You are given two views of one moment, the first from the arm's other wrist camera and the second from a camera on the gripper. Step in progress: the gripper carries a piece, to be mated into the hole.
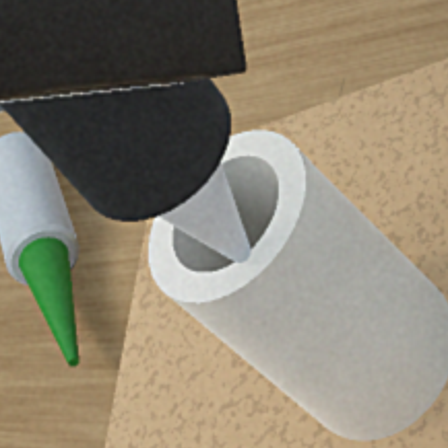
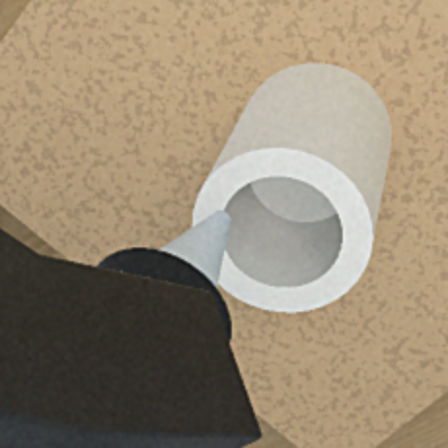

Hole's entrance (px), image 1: (224, 212)
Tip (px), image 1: (241, 253)
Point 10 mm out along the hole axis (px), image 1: (172, 164)
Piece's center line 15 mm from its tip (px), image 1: (179, 177)
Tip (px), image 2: (221, 218)
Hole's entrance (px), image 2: (280, 233)
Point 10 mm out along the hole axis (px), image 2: (267, 270)
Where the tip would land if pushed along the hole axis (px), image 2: (222, 217)
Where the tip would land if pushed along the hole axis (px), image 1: (243, 255)
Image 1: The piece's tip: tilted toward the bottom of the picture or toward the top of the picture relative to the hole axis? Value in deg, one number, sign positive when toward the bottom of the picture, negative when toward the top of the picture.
+6
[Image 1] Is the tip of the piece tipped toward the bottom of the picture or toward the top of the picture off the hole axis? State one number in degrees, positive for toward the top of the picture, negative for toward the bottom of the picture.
-6
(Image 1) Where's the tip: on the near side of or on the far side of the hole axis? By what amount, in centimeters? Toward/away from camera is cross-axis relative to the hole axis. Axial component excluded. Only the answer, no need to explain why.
0.72 cm to the near side
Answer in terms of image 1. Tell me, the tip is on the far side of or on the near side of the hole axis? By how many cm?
0.72 cm to the near side
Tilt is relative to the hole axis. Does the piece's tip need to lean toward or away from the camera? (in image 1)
It needs to lean toward the camera.
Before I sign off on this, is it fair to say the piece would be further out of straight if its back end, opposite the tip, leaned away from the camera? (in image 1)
No
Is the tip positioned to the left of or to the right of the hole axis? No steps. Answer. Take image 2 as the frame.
Left
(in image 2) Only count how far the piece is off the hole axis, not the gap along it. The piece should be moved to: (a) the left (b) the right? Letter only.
b
